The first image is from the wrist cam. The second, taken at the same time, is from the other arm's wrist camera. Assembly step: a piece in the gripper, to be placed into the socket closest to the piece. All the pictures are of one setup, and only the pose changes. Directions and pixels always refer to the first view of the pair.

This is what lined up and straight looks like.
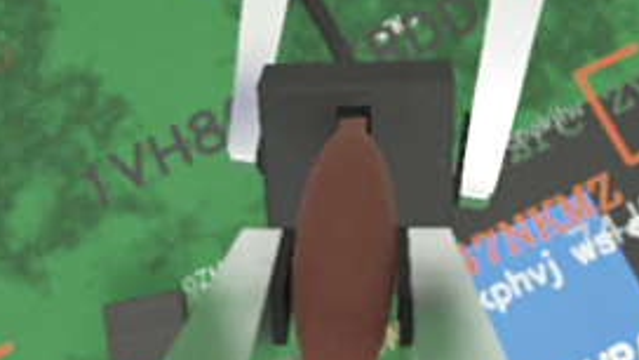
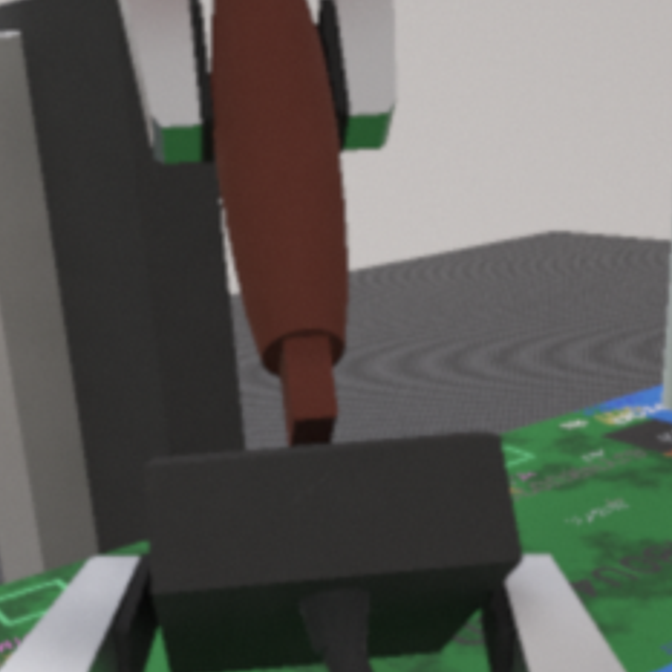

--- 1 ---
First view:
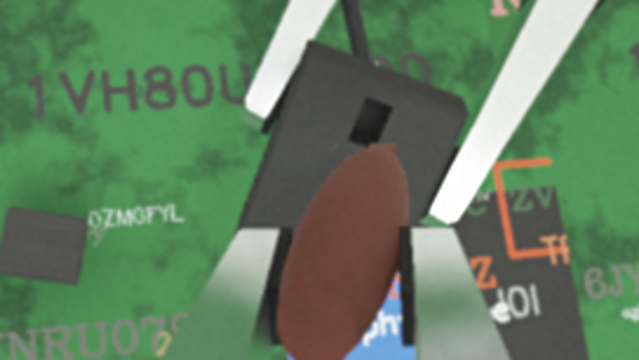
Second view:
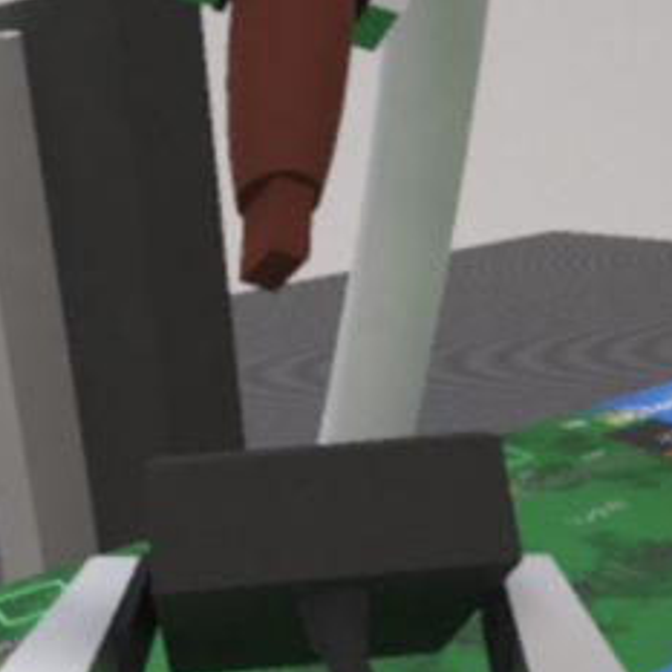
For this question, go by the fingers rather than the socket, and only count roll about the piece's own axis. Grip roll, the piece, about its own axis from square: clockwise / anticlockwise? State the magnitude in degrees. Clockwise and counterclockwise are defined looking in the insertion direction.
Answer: 0°
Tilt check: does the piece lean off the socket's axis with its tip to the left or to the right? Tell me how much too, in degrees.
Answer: right, 9°
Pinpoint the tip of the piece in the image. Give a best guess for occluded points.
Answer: (384, 166)
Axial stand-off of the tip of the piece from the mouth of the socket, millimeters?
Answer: 27.2 mm
